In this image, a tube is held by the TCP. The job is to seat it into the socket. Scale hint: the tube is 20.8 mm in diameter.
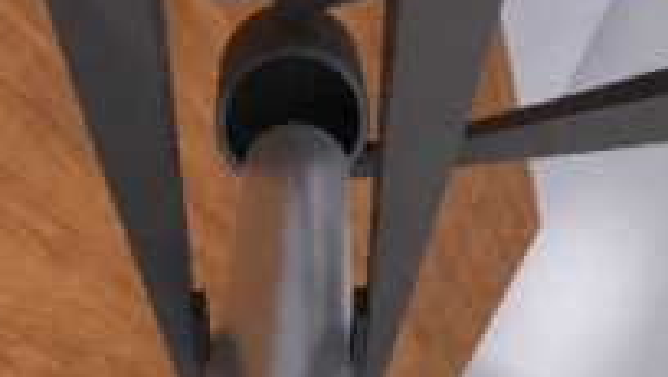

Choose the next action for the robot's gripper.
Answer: Tilt the tube's rear end 3 deg to the right, pivoting on its leading end. Move the tube 8.4 mm toward the viewer. Then slide it straight in.
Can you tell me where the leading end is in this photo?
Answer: (295, 175)
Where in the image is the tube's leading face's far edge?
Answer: (297, 224)
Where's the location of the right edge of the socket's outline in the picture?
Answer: (360, 119)
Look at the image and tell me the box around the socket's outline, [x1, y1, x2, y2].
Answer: [225, 56, 360, 186]
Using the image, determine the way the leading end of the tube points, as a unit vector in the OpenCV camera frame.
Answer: [0.08, -0.61, 0.79]
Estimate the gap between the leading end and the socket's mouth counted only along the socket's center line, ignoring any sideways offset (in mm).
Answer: 4.8 mm
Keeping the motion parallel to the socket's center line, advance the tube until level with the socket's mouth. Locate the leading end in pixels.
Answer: (294, 165)
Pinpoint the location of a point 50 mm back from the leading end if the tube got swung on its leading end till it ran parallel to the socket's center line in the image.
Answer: (301, 307)
